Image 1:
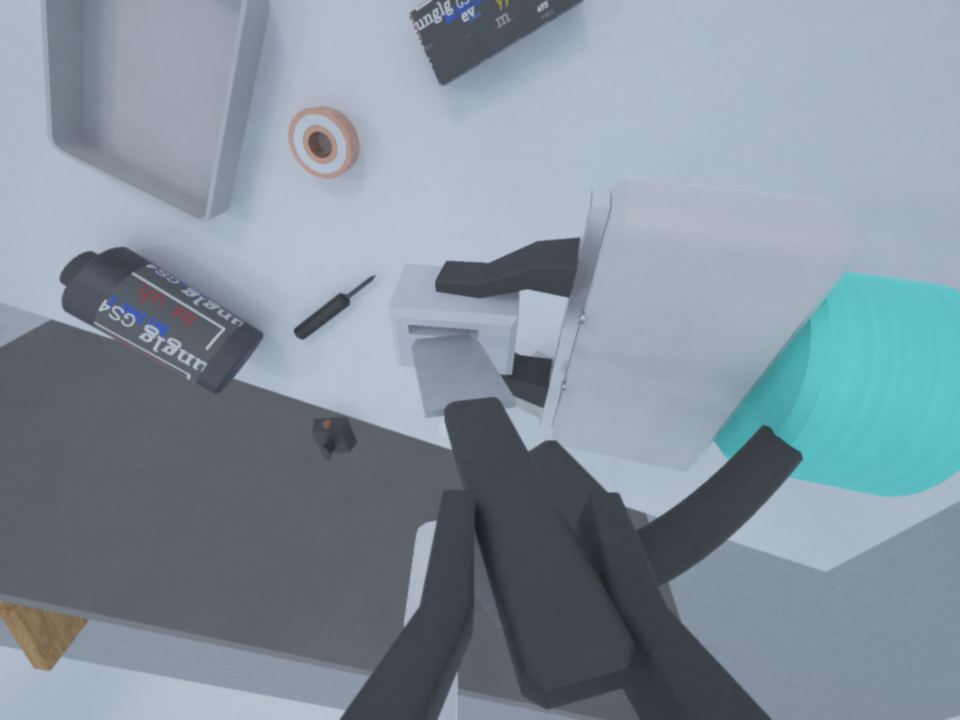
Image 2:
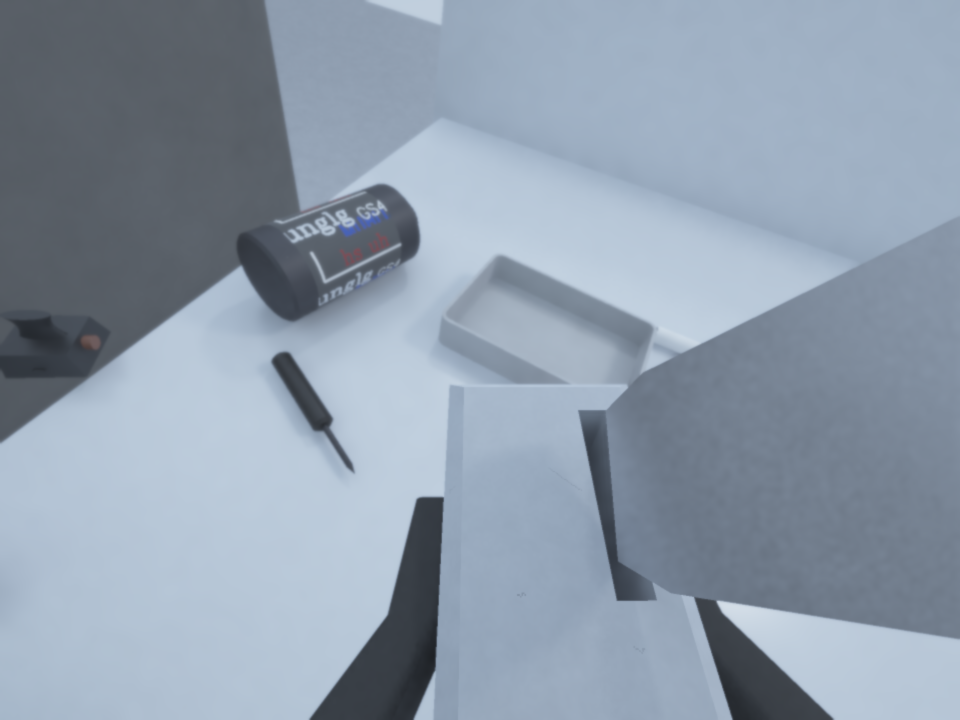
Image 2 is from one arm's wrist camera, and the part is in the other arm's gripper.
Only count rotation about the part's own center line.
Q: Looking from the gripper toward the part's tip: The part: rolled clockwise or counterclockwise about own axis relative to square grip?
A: Counterclockwise
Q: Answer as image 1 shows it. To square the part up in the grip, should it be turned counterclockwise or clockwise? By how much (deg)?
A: 2° clockwise
